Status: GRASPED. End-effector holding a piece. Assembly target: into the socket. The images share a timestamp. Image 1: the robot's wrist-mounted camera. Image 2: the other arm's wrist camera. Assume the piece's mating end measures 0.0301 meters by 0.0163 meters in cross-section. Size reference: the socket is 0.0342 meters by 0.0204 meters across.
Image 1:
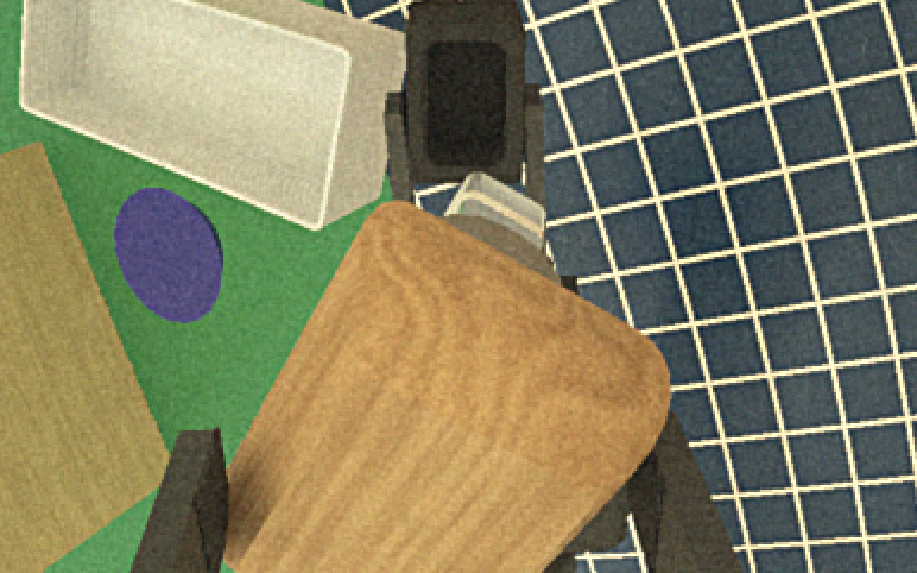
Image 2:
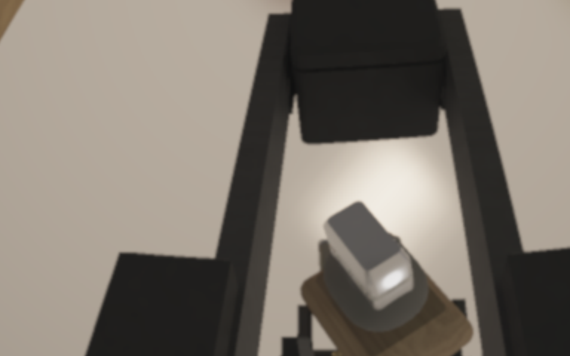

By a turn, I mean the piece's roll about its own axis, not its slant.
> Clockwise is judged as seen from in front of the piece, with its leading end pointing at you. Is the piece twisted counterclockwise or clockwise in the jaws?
Counterclockwise
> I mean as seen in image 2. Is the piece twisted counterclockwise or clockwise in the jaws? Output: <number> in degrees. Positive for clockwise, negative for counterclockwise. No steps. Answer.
-30
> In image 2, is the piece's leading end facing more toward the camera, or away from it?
Toward
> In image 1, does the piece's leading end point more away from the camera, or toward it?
Away
